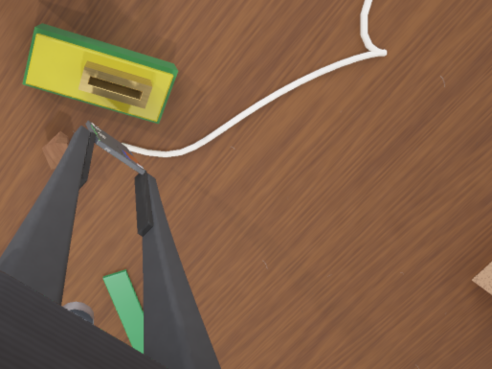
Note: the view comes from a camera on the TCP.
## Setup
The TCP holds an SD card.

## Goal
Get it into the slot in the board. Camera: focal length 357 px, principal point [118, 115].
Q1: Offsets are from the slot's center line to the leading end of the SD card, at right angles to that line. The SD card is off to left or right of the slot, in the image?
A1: Left
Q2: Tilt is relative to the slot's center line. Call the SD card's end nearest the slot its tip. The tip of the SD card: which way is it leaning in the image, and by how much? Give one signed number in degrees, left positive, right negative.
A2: 12°
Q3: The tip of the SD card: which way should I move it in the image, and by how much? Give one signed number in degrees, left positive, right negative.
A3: -12°
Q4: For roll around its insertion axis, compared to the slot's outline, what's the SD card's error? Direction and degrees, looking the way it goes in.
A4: Clockwise 22°
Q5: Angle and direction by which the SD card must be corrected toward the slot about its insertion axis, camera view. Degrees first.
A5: 22° counterclockwise
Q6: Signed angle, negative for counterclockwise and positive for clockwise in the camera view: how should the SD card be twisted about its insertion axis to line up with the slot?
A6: -22°
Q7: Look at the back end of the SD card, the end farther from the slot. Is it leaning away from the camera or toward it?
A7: Toward it
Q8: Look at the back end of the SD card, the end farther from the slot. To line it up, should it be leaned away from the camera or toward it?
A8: Away
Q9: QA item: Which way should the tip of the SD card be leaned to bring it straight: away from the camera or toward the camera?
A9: The tip should be leaned 8° toward the camera.
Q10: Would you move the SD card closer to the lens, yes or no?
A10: Yes
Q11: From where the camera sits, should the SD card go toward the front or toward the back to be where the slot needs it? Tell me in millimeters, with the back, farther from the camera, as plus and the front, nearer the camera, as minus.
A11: -22 mm
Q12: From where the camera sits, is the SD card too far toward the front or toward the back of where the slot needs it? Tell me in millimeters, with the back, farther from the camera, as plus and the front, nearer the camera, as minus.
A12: +22 mm
